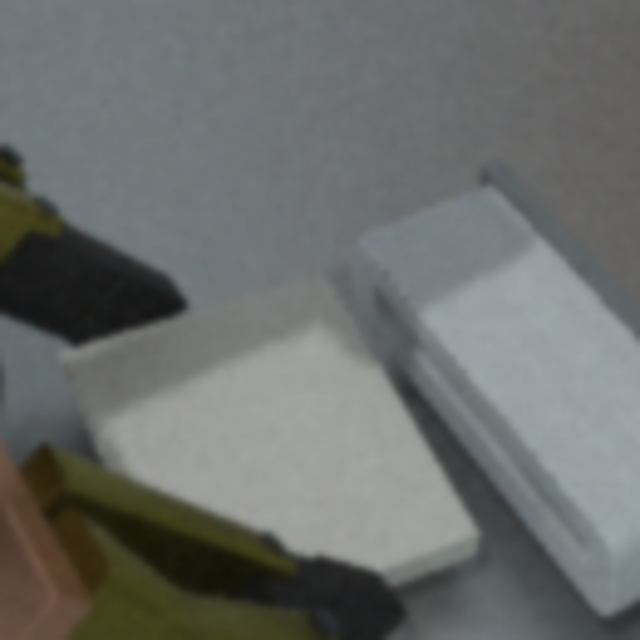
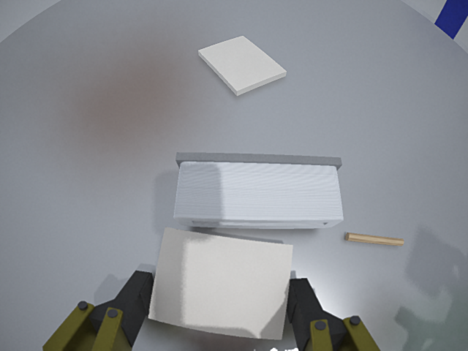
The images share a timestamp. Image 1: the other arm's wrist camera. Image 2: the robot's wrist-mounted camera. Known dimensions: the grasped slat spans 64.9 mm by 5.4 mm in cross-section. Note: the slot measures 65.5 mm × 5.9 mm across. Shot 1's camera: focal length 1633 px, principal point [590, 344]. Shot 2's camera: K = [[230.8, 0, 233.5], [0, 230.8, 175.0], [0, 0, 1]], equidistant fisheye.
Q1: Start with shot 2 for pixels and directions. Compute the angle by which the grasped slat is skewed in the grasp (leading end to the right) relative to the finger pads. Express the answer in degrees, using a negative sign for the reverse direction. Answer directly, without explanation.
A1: 6.4
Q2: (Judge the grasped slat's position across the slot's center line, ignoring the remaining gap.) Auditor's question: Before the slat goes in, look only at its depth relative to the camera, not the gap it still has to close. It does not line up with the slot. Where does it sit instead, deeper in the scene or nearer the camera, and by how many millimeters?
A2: Deeper in the scene, 8.4 mm
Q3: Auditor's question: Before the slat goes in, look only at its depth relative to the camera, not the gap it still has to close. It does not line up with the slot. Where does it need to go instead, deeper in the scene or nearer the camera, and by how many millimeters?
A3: Nearer the camera, 8.4 mm
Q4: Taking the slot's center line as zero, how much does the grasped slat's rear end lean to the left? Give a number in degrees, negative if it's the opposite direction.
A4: 6.4
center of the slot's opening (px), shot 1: [473, 416]
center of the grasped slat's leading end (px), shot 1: [397, 403]
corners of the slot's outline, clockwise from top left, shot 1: [373, 282], [587, 544], [585, 566], [374, 306]
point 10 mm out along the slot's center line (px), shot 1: [420, 441]
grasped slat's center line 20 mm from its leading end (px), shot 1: [286, 441]
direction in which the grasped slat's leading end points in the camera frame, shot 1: [0.88, -0.30, 0.37]
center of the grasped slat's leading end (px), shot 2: [228, 238]
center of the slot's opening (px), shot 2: [261, 224]
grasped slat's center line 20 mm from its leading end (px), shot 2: [222, 277]
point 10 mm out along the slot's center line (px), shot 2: [261, 245]
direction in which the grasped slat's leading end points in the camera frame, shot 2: [0.14, -0.90, 0.41]
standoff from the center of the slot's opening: 5.4 mm
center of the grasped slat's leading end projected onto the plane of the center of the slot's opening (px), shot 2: [228, 227]
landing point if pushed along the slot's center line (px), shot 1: [424, 391]
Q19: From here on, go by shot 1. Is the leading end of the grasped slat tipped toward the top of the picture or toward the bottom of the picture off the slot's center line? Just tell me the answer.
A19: down
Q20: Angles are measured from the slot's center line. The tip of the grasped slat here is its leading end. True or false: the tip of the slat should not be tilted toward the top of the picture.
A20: False
